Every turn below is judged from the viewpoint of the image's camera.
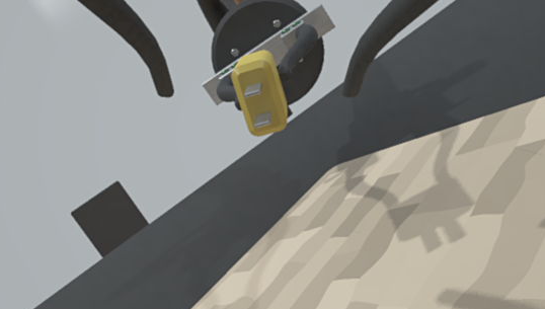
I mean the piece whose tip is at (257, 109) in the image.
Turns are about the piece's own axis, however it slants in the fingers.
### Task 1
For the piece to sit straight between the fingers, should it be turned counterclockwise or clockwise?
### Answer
counterclockwise

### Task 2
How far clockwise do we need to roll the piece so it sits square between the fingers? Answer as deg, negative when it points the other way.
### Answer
-16.7

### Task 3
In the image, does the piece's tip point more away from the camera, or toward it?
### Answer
toward
